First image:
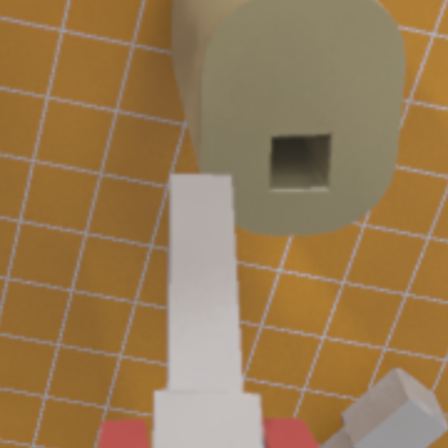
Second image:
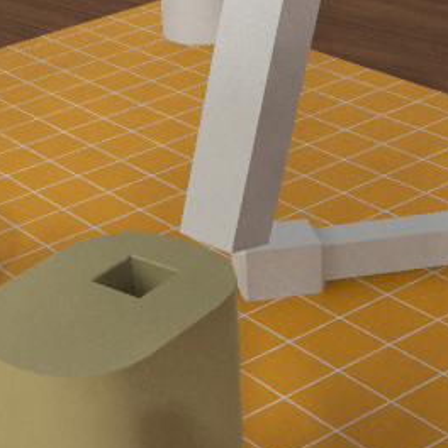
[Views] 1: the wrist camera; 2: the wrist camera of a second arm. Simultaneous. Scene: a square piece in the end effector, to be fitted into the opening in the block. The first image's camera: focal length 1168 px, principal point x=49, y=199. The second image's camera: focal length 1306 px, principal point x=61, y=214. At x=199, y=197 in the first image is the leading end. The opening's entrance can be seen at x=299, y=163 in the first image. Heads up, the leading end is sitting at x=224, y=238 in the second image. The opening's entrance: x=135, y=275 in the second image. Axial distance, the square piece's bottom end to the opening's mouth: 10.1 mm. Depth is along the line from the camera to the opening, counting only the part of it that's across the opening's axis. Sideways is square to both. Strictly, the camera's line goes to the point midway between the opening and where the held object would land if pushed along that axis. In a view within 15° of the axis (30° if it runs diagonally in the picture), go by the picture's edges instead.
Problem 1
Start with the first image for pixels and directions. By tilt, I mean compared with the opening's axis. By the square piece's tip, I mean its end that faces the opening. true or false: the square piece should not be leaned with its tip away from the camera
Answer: false
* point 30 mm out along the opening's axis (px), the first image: x=345, y=265
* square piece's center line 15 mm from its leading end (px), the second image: x=247, y=122
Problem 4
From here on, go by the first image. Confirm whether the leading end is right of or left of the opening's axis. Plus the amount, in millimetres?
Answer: 14.4 mm left
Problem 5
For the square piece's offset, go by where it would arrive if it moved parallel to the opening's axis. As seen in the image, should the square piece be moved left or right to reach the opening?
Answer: Right
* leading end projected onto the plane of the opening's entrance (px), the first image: x=192, y=166
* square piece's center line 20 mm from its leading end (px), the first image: x=201, y=305
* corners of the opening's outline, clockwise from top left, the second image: x=91, y=280, x=131, y=255, x=178, y=271, x=139, y=297
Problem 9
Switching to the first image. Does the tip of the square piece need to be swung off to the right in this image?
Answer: No.
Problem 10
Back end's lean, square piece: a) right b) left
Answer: b
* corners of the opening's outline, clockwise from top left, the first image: x=271, y=137, x=331, y=135, x=327, y=188, x=269, y=190
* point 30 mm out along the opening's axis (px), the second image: x=118, y=67
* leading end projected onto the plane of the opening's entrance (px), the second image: x=227, y=307
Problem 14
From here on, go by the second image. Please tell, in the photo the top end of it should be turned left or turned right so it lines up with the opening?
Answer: left
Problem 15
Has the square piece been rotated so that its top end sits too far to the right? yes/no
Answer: yes
